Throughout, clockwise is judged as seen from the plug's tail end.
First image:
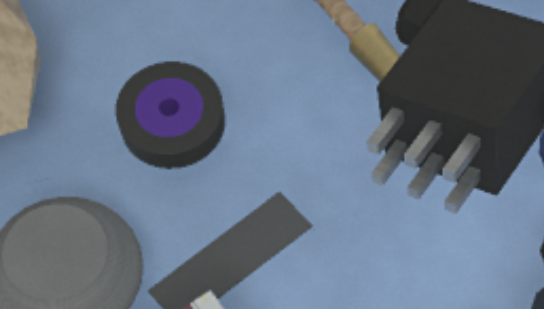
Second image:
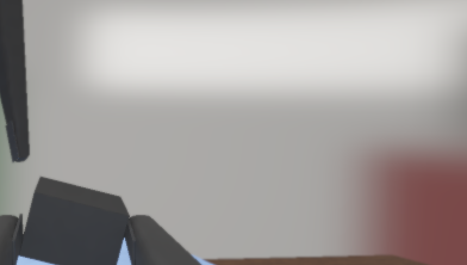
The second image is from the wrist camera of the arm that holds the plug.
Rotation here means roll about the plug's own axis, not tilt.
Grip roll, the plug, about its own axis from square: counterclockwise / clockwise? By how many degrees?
14° clockwise
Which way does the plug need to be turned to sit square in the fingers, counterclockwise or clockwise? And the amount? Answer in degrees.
14° counterclockwise
